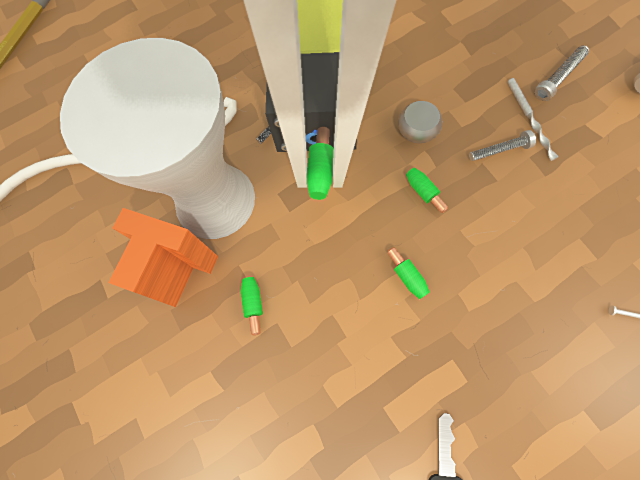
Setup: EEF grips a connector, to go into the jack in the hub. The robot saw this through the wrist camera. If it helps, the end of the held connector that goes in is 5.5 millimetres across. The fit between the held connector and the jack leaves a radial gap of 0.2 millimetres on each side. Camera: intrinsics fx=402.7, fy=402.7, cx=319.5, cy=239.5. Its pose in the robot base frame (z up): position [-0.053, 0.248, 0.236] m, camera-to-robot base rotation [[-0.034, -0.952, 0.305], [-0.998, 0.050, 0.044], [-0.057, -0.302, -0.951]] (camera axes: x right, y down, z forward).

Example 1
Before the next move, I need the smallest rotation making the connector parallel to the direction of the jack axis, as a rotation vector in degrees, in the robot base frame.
[0, -4, 4]
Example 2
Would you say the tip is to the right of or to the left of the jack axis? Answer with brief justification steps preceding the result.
Tip at [323, 129], jack at [316, 138]
Gap along the axis ≈ 0.3 mm
Pushed straight in, it lands at [323, 128]
Its miss has a component of 7.3 px to the right
Scale that way ≈ 2.21 px/mm
Offset = 7.3 / 2.21 = 3.3 mm
Answer: Right
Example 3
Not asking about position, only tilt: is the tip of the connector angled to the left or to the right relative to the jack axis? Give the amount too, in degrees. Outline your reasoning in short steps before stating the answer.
Tip at [323, 129]
30 mm back along its center line: [318, 189]
If it were straight, that would be at [323, 191]
The difference has a component of 5.3 px to the left
At about 2.39 px/mm, that's 5.3 / 2.39 = 2.2 mm
Its rear end leans asin(2.2 / 30) = 4° that way, so its tip points to the right
Answer: 4° right
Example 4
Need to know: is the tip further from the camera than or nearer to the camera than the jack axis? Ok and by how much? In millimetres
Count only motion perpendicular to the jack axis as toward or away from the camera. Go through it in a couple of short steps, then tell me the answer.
Tip at [323, 129], jack at [316, 138]
Gap along the axis ≈ 0.3 mm
Pushed straight in, it lands at [323, 128]
Its miss has a component of 10.0 px nearer to the camera
Scale that way ≈ 1.23 px/mm
Offset = 10.0 / 1.23 = 8.1 mm
Answer: 8.1 mm nearer
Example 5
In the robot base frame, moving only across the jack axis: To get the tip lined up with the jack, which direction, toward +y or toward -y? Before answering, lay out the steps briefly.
Move to the right ≈ -3.3 mm, along [-0.03, -1.00, -0.06]
Move further from the camera ≈ 8.2 mm, along [0.00, 0.06, -1.00]
y: -3.3 × -1.0 + 8.2 × 0.06 = 3.8 mm
Answer: +y
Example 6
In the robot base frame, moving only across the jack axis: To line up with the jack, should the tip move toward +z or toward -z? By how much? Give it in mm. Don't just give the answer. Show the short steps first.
Move to the right ≈ -3.3 mm, along [-0.03, -1.00, -0.06]
Move further from the camera ≈ 8.2 mm, along [0.00, 0.06, -1.00]
z: -3.3 × -0.06 + 8.2 × -1.0 = -8.0 mm
Answer: 8.0 mm -z
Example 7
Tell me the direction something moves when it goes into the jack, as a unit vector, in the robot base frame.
[1.00, -0.03, 0.00]
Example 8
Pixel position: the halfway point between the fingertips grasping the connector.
[319, 178]
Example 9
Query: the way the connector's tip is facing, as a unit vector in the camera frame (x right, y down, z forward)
[0.07, -0.93, 0.36]
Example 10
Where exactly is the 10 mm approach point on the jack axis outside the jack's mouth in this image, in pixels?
[316, 157]
